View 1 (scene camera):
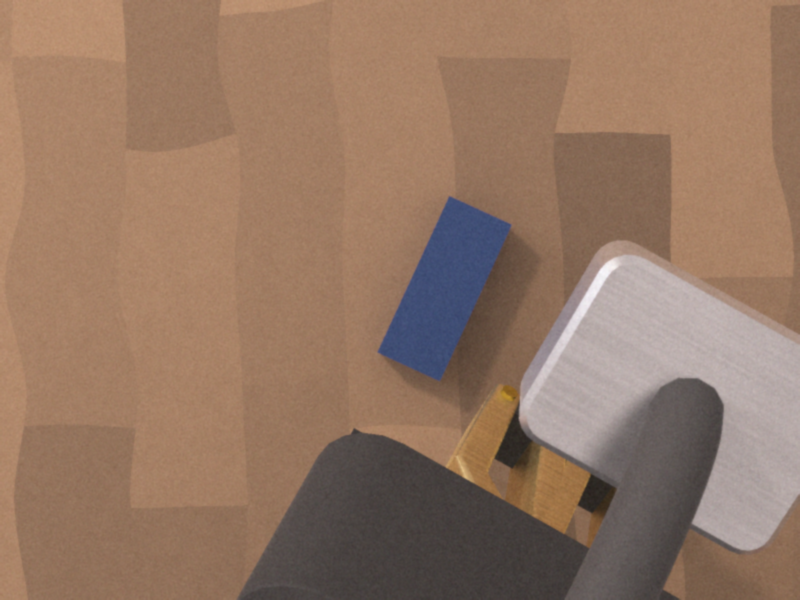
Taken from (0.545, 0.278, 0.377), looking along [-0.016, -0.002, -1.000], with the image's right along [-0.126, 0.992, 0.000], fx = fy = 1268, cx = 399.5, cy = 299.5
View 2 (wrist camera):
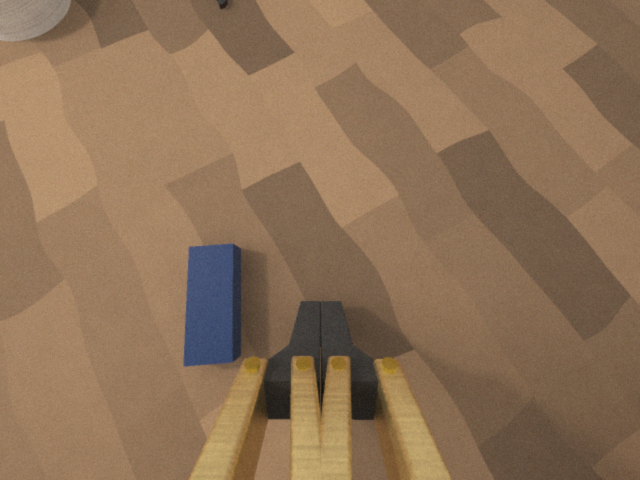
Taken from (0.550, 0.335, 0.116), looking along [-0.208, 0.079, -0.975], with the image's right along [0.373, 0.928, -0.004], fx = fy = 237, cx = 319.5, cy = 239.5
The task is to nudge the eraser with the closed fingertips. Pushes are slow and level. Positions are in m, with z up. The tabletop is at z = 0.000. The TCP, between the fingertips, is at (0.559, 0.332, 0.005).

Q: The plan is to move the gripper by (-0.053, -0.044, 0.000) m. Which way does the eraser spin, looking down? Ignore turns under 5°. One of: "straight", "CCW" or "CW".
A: CCW
